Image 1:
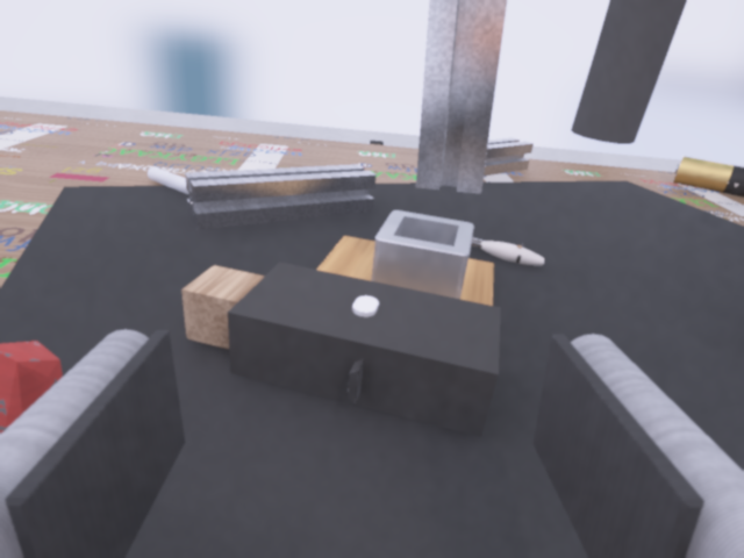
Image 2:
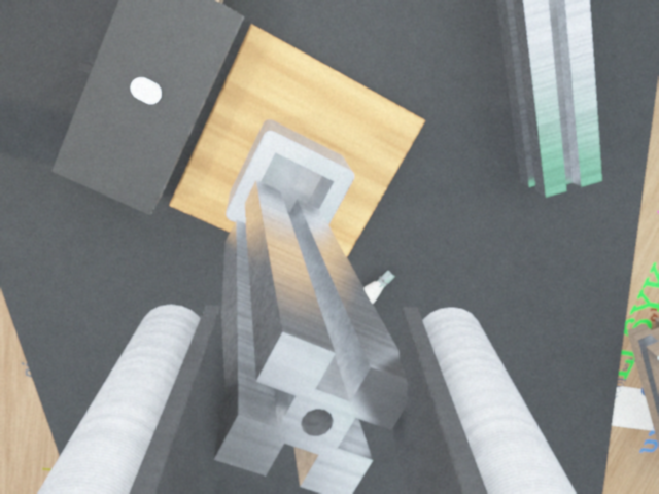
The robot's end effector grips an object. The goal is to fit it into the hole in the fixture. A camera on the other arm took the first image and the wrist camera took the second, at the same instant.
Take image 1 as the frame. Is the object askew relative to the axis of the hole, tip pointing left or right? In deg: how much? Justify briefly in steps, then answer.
Tip at [451, 182]
30 mm back along its center line: [461, 82]
If it were straight, that would be at [468, 83]
The difference has a component of 6.7 px left
At about 3.41 px/mm, that's 6.7 / 3.41 = 2.0 mm
Its rear end leans asin(2.0 / 30) = 4° that way, so its tip points right
Answer: 4° right
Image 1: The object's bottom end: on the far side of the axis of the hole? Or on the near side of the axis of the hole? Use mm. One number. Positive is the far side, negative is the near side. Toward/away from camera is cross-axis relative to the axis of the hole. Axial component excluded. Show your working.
Image 1: tip at [451, 182], hole at [427, 230]
Image 2: tip at [272, 225], hole at [290, 195]
Let g be the gap along the axis, d the offset away from image 1's camera, and s the offset to the right in image 1
s ≈ 5.2 mm
In image 1 it looks 16.2 mm out along the axis: 0.93 g + 0.36 d - 0.01 s = 16.2
In image 2 it looks -6.4 mm across the axis (right is positive): 0.84 d - 0.54 s = -6.4
Solving: g = 19.1 mm, d = -4.3 mm
Answer: -4.3
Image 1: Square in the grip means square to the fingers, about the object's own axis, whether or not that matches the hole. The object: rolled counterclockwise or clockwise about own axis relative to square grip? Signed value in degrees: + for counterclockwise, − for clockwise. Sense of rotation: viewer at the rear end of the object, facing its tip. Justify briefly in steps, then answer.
Across its tip, its midline runs from [420, 179] to [482, 185]
Square in the fingers, that would run from [421, 183] to [479, 181]
So it's rolled about 27° clockwise
Answer: -27
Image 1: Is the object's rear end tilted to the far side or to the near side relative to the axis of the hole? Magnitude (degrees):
1° to the far side
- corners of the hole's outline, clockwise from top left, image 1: [404, 216], [459, 225], [454, 246], [393, 235]
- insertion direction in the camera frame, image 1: [-0.09, 0.88, 0.46]
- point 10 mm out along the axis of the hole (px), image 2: [292, 205]
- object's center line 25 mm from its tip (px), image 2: [279, 255]
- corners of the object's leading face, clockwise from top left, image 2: [255, 179], [320, 209], [288, 269], [225, 242]
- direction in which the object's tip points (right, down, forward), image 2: [-0.15, -0.32, 0.94]
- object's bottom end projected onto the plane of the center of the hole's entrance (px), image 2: [271, 205]
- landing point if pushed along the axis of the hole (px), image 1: [441, 236]
